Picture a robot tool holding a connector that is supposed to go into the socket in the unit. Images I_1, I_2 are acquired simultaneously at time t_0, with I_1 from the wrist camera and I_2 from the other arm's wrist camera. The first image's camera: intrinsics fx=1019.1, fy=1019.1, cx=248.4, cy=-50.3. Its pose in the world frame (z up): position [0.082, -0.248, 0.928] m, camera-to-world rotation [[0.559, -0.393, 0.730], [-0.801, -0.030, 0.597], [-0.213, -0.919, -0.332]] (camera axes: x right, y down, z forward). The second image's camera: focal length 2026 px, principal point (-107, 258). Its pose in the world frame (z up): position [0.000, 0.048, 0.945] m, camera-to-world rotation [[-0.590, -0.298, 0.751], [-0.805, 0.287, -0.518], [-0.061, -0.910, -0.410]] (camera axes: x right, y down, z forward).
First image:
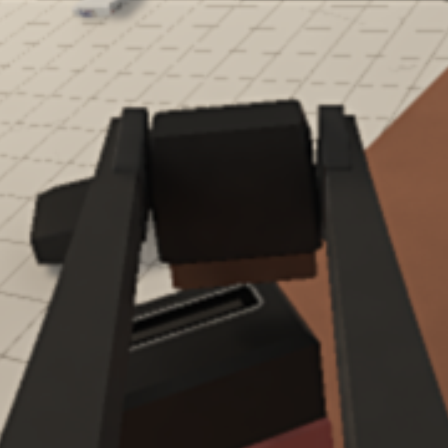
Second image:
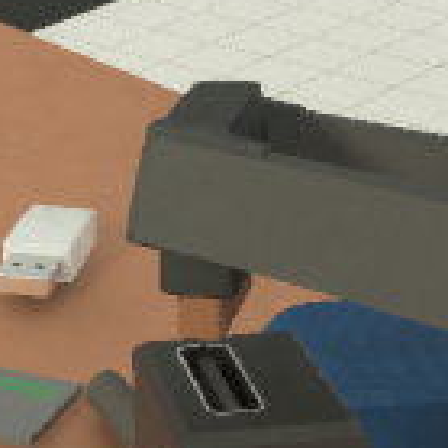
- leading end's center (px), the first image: (245, 274)
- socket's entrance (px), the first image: (186, 316)
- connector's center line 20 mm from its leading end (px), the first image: (232, 174)
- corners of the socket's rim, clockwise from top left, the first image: (110, 328), (248, 283), (262, 304), (120, 351)
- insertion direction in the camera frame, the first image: [0.10, 0.95, 0.29]
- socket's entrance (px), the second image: (218, 377)
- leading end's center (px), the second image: (217, 310)
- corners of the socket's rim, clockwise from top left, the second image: (177, 348), (225, 344), (263, 409), (212, 413)
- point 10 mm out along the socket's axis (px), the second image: (217, 310)
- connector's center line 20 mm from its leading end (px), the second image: (214, 176)
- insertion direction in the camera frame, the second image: [0.07, 0.95, 0.29]
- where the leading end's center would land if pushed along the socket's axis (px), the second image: (218, 350)
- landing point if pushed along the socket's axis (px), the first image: (248, 304)
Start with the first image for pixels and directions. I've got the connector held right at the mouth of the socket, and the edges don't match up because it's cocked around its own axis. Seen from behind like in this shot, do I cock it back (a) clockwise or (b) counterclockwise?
b
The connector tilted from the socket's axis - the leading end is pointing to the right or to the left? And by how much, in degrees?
0.4 deg right
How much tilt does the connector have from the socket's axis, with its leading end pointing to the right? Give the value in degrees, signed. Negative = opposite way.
0.4
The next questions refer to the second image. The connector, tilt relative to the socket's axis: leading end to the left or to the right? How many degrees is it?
0.2 deg right
